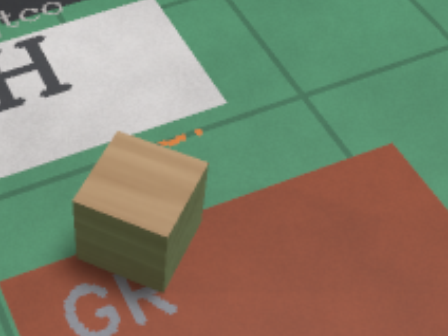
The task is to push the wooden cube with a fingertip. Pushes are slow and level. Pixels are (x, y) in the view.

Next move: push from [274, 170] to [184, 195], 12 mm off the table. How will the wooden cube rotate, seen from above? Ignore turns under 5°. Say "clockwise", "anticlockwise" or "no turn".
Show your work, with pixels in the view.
In the view, it goes mostly left.
The center of mass is at [140, 212].
The push's line passes through the center of mass.
Pushing left, through the center of mass, slides it with almost no turn.
Answer: no turn
